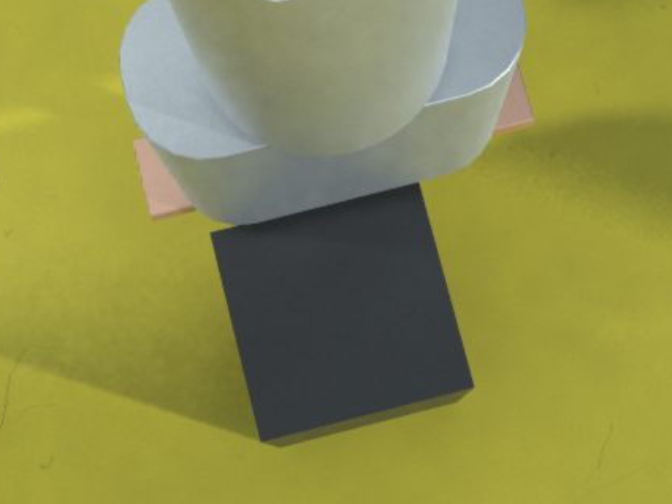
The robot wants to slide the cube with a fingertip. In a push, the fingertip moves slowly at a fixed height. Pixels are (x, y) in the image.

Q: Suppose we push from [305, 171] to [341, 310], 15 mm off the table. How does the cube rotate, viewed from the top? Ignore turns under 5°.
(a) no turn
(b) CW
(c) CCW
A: a
